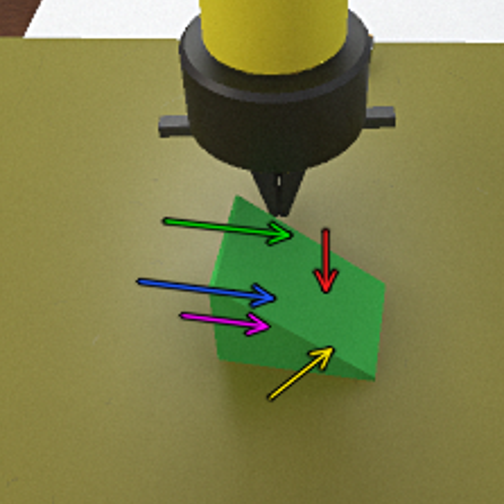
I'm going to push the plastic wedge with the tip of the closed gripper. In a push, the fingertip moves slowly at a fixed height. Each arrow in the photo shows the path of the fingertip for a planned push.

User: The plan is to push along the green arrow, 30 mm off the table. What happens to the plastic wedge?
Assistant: It slides, and turns clockwise by about 40° (seen from above).

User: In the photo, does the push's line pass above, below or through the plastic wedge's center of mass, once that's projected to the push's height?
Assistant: Above it

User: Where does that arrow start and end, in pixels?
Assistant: From [165, 221] to [288, 235]
